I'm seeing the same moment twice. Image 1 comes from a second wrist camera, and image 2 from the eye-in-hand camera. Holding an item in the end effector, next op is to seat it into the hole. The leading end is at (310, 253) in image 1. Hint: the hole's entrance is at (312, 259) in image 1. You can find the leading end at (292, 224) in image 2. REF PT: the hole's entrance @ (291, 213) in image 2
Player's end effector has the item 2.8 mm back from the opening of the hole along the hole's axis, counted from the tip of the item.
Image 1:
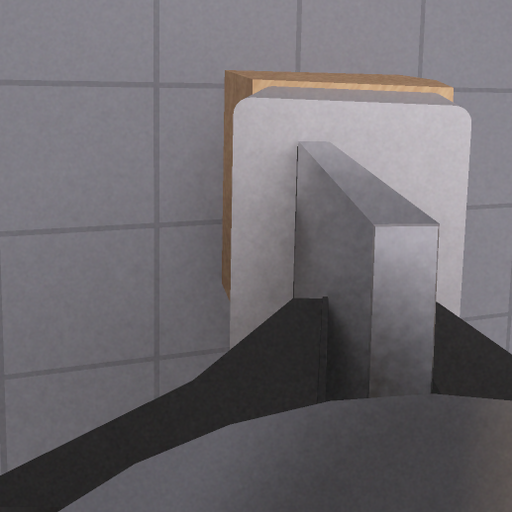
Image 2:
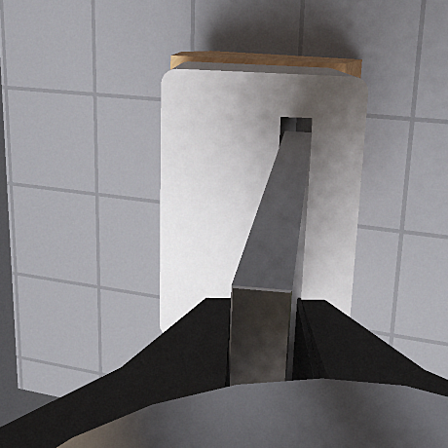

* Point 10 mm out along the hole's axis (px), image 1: (309, 274)
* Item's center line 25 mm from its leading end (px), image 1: (325, 289)
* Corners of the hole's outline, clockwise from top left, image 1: (297, 146), (334, 147), (326, 367), (290, 366)
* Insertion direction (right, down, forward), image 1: [-0.04, -0.13, 0.99]
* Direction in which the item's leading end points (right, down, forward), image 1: [-0.21, -0.09, 0.97]
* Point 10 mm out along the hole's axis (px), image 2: (295, 225)
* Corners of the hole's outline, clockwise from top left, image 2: (280, 116), (312, 117), (300, 302), (271, 302)
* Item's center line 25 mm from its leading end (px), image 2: (286, 267)
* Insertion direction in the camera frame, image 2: [-0.09, -0.21, 0.97]
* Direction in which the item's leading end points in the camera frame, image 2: [0.08, -0.25, 0.96]
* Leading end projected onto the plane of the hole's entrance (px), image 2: (291, 221)
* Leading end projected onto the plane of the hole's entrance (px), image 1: (311, 249)
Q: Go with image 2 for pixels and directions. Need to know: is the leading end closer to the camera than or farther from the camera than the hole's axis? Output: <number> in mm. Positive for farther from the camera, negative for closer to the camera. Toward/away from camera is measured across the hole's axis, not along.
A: 2.2
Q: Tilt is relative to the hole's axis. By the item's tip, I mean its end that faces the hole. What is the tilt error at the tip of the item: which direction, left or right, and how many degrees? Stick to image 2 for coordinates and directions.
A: Right, 10°
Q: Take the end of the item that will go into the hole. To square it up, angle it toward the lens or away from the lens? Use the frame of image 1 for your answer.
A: Toward the lens
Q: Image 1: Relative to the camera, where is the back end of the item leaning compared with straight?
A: Toward the camera
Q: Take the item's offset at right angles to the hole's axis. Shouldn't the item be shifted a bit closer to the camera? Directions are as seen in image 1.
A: No
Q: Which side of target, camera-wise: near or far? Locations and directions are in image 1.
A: Near.
